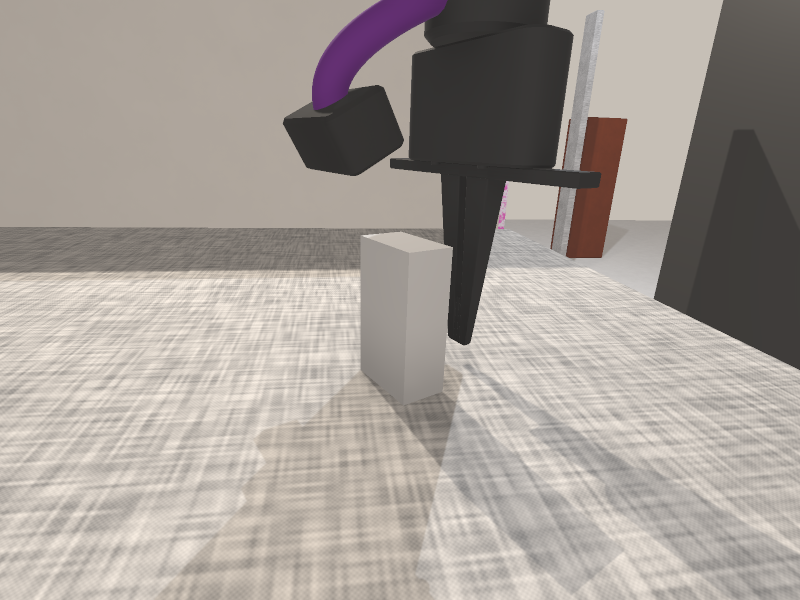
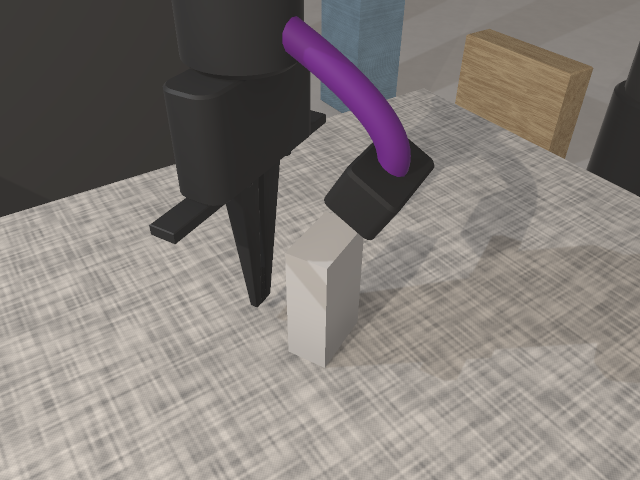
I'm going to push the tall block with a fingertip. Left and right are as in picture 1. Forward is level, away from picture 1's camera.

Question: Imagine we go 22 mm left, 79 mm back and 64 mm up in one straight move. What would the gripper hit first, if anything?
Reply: The tall block
